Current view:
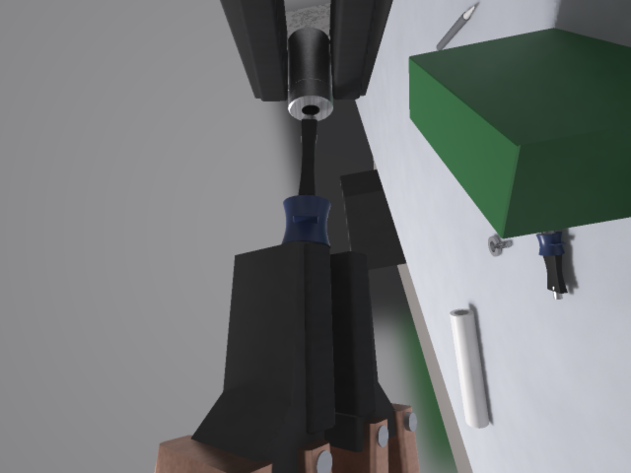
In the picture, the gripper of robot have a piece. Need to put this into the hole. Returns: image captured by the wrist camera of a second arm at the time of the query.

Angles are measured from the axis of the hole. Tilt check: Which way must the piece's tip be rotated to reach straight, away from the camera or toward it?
The tip must be rotated 3.5° toward the camera.
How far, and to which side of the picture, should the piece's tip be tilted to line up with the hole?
3.0° to the left
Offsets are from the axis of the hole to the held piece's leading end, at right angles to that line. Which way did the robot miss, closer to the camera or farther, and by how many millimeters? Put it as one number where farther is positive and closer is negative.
+1.2 mm
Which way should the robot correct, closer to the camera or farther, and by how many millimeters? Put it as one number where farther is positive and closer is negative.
-1.2 mm
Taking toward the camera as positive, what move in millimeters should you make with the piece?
1.2 mm
